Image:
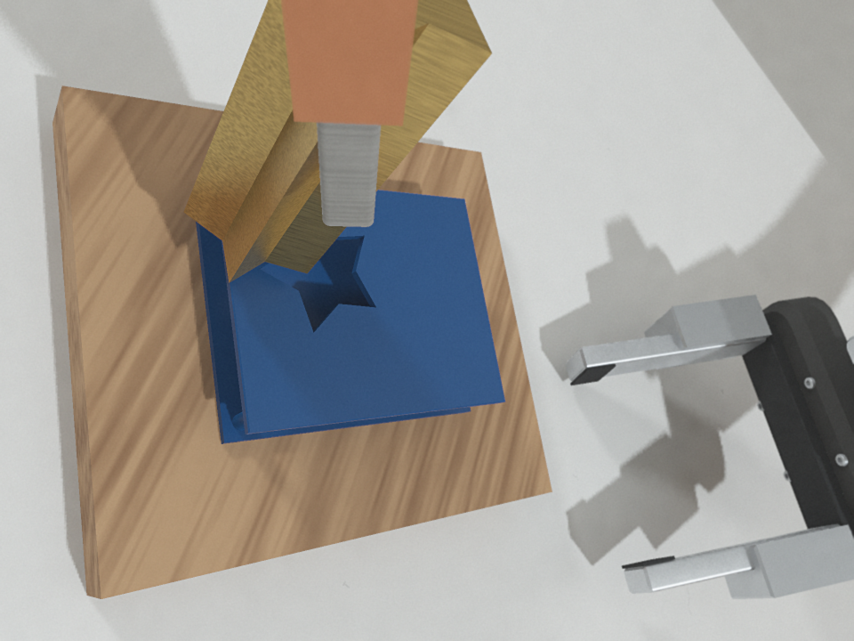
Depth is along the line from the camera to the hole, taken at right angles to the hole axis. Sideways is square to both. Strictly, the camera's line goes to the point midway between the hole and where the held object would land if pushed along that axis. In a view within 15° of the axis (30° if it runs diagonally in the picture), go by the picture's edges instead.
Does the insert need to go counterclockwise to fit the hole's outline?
Yes
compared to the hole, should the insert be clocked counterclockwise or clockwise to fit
counterclockwise
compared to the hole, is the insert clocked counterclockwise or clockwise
clockwise
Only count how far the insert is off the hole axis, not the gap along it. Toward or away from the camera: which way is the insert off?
Toward the camera
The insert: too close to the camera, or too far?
Too close
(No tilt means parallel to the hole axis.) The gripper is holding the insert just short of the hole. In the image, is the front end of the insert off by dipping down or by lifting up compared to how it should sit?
down
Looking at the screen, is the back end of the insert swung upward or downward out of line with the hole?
upward
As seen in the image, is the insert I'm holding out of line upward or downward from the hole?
upward
